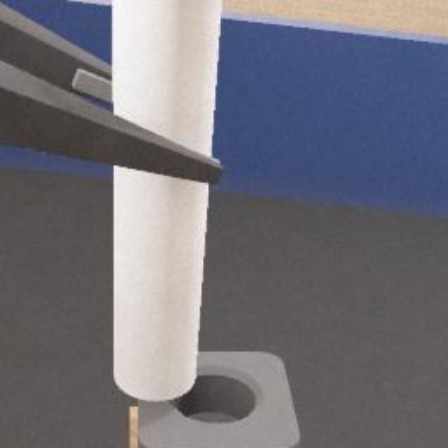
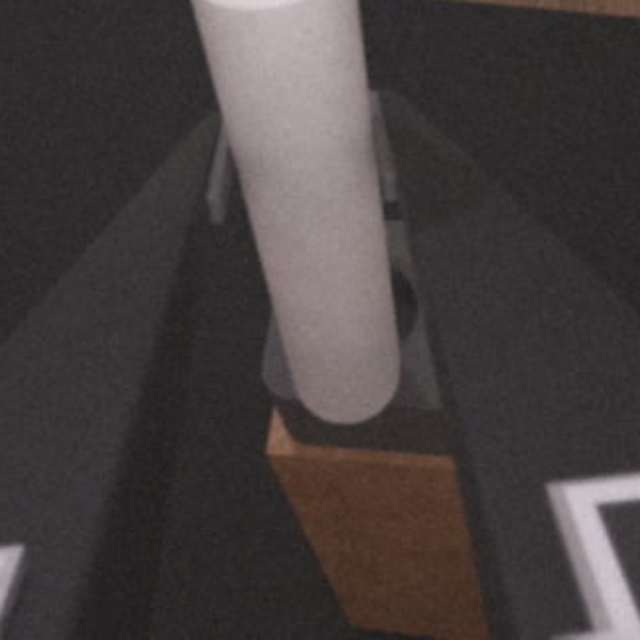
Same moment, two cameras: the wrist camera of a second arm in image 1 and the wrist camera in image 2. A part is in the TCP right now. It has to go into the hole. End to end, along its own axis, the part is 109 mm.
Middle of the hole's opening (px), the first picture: (214, 393)
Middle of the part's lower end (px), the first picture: (154, 374)
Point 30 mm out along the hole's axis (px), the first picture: (220, 301)
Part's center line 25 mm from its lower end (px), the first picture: (157, 300)
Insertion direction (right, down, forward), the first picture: [-0.09, 0.79, 0.60]
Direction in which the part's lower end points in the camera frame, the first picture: [-0.11, 0.75, 0.65]
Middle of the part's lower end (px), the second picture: (345, 366)
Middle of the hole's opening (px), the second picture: (364, 303)
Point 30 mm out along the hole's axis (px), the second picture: (342, 225)
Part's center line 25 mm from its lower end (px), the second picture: (333, 300)
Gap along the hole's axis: 5 mm
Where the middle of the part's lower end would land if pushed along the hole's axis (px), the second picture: (349, 379)
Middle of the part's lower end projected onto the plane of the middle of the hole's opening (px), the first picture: (154, 390)
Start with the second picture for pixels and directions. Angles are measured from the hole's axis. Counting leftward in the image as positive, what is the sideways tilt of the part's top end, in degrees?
-4°
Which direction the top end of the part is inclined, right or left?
It is inclined to the right.
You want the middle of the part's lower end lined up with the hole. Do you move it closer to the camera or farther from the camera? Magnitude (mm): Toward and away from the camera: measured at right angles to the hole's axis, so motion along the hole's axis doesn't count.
15 mm farther
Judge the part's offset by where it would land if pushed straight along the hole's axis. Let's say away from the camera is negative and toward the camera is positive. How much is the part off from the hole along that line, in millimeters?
+15 mm
